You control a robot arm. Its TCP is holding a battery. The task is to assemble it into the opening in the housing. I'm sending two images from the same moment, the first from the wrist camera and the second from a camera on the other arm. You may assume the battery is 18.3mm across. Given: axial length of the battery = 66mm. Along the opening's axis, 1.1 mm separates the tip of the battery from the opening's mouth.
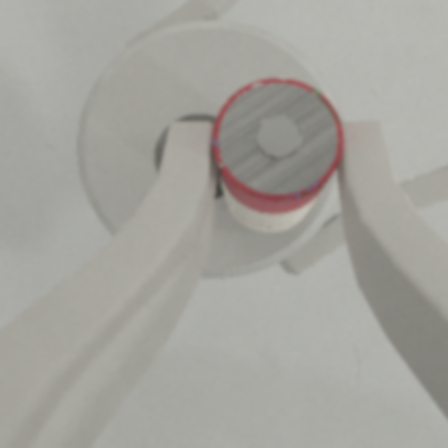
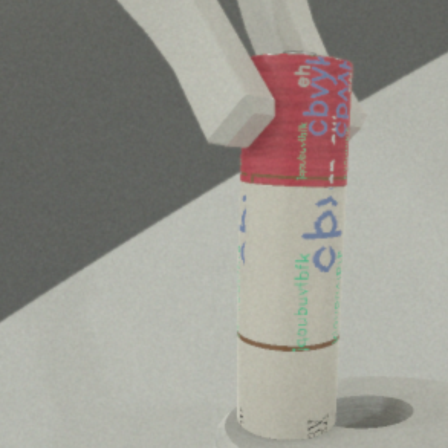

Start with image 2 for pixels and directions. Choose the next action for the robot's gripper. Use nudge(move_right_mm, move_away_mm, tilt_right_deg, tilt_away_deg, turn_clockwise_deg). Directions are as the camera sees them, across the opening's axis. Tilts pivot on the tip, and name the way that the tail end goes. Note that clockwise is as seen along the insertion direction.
nudge(14.9, 6.5, -4, 5, 0)
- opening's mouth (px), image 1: [200, 157]
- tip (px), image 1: [269, 191]
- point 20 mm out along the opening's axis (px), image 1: [191, 152]
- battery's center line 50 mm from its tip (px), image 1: [275, 154]
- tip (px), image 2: [286, 419]
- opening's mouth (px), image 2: [364, 410]
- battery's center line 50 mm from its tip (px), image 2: [295, 147]
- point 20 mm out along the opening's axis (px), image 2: [362, 312]
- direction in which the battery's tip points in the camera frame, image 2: [-0.05, 1.00, 0.08]
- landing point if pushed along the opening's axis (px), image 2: [286, 424]
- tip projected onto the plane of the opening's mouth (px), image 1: [269, 191]
